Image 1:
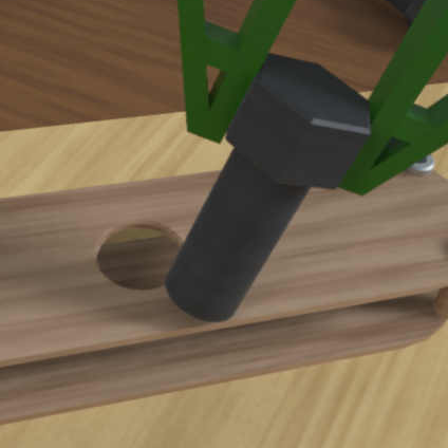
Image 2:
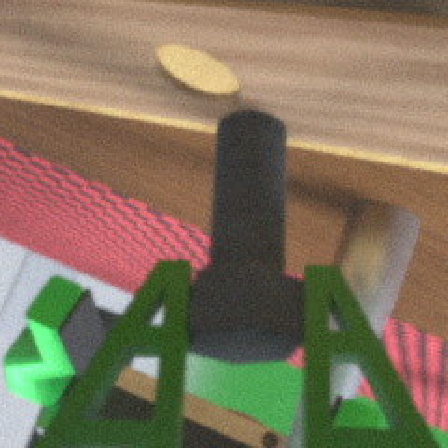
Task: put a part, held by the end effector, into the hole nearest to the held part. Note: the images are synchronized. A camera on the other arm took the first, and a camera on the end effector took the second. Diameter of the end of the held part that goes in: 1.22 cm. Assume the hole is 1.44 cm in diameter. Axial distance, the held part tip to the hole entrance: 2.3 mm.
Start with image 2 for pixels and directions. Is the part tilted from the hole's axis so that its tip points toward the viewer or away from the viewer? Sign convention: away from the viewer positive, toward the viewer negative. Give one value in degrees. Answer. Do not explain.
14

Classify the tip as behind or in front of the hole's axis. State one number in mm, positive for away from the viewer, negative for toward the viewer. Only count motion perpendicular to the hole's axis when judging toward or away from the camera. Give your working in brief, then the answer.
Image 2: tip at [251, 132], hole at [195, 75]
Image 1: tip at [201, 292], hole at [140, 253]
Let g be the gap along the axis, d the offset away from image 2's camera, and s the offset to the right in image 2
s ≈ 11.9 mm
In image 2 it looks 4.5 mm out along the axis: 0.9 g + 0.45 d - 0.03 s = 4.5
In image 1 it looks -5.6 mm out along the axis: 0.66 g - 0.72 d - 0.21 s = -5.6
Solving: g = 2.2 mm, d = 6.3 mm
So: 6.3

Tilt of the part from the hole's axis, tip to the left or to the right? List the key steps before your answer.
Tip at [251, 132]
30 mm back along its center line: [245, 295]
If it were straight, that would be at [188, 294]
The difference has a component of 49.1 px to the right
At about 6.36 px/mm, that's 49.1 / 6.36 = 7.7 mm
Its rear end leans asin(7.7 / 30) = 15° that way, so its tip points to the left
So: left

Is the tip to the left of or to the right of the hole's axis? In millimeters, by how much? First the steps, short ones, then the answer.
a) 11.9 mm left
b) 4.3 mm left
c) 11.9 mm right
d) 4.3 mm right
Tip at [251, 132], hole at [195, 75]
Gap along the axis ≈ 2.3 mm
Pushed straight in, it lands at [255, 120]
Its miss has a component of 72.7 px to the right
Scale that way ≈ 6.11 px/mm
Offset = 72.7 / 6.11 = 11.9 mm
So: c

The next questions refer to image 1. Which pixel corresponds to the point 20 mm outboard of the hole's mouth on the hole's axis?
[146, 164]

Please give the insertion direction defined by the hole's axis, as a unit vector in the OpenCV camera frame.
[-0.08, 0.72, 0.69]

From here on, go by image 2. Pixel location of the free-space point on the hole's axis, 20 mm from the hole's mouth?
[149, 186]

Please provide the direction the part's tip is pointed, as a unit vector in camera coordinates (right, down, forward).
[0.02, -0.92, 0.40]

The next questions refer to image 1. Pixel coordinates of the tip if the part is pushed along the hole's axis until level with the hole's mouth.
[199, 301]
